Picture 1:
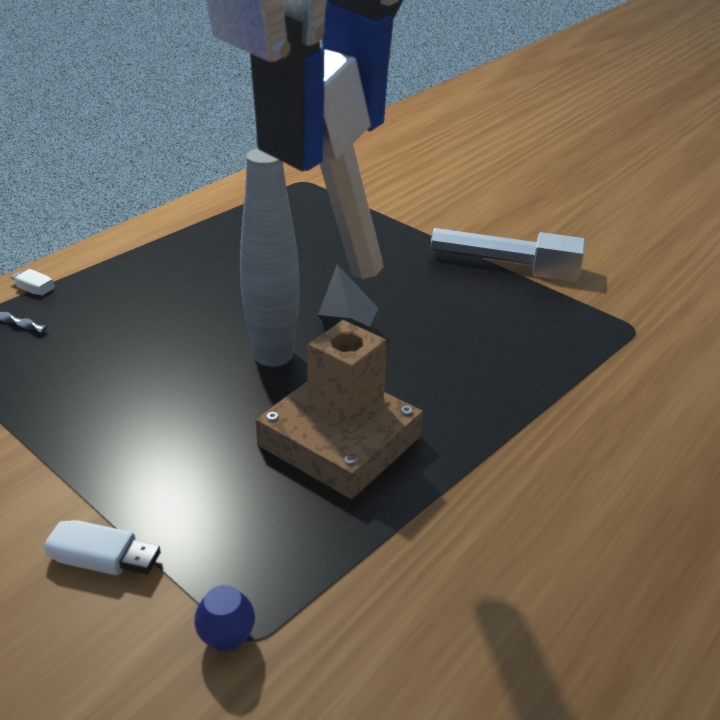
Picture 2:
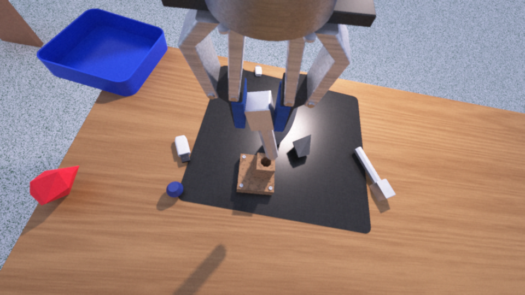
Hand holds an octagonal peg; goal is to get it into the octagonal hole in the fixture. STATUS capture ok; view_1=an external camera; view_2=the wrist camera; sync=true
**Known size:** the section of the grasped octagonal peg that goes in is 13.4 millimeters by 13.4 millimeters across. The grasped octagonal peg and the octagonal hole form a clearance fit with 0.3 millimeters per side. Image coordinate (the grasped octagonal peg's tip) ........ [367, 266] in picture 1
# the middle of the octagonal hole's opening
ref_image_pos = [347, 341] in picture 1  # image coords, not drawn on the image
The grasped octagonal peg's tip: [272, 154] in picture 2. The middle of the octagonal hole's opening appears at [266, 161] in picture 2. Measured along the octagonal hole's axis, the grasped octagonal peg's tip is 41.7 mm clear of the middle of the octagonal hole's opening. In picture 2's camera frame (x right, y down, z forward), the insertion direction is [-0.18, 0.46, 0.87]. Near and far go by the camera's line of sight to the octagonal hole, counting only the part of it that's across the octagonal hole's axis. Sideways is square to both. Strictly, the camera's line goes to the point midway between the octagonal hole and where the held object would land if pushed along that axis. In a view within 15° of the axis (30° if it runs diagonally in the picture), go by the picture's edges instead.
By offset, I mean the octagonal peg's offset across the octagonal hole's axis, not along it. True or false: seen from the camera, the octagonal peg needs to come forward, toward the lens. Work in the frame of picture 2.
False
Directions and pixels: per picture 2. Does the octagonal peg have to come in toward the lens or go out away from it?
out
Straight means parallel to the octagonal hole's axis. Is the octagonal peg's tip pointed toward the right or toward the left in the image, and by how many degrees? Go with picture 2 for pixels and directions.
Toward the right, 18°
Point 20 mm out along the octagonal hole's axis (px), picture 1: [347, 303]
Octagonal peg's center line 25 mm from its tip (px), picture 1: [354, 222]
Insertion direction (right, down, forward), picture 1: [-0.02, 0.80, 0.59]
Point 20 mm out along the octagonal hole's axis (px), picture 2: [268, 155]
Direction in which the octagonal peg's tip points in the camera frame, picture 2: [0.16, 0.49, 0.86]
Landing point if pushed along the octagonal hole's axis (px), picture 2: [265, 168]
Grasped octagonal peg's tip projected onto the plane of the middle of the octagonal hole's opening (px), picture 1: [364, 349]
